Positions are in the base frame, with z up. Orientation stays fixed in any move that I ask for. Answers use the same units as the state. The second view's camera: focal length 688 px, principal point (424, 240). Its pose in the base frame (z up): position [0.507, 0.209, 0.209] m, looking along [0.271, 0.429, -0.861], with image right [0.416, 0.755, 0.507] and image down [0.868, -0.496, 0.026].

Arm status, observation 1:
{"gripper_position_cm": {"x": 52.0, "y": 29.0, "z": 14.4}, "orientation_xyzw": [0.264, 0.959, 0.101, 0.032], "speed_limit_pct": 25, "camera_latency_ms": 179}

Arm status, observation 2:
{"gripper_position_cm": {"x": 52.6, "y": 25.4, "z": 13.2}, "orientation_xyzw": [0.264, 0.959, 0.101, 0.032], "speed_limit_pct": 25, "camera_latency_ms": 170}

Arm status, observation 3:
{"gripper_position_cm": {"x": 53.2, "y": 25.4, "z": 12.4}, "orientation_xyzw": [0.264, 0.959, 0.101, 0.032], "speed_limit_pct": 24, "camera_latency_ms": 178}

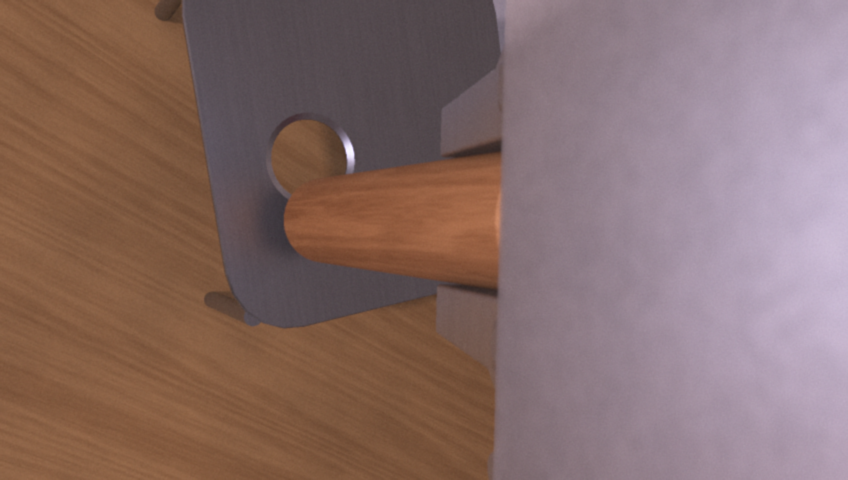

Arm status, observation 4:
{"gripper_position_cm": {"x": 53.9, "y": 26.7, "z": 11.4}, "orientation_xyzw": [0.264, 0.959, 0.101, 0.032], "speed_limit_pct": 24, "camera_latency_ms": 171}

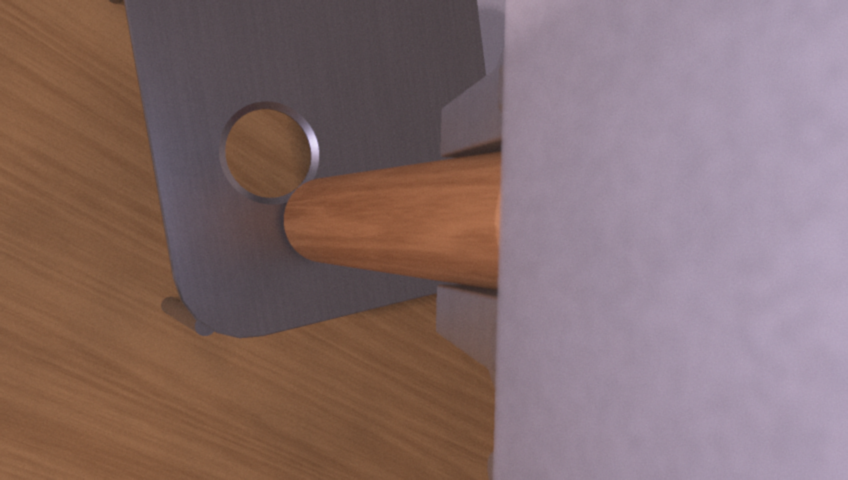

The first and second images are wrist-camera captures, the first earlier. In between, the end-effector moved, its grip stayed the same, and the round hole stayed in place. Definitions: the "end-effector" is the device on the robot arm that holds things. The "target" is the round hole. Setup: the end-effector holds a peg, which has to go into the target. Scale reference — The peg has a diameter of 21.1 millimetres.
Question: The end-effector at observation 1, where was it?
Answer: {"x": 52.0, "y": 29.0, "z": 14.4}
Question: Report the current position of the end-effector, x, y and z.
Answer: {"x": 53.9, "y": 26.7, "z": 11.4}
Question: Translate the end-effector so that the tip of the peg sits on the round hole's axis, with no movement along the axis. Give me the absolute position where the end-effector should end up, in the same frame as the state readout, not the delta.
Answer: {"x": 51.8, "y": 26.3, "z": 11.4}
